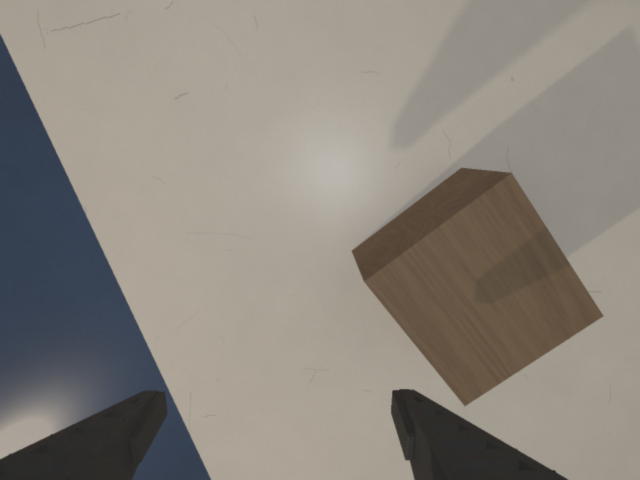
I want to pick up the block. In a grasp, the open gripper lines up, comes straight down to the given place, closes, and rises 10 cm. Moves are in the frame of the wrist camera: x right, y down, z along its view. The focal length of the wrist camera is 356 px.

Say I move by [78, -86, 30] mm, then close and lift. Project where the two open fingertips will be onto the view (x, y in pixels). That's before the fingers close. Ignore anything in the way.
[387, 160] and [564, 162]

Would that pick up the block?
No.
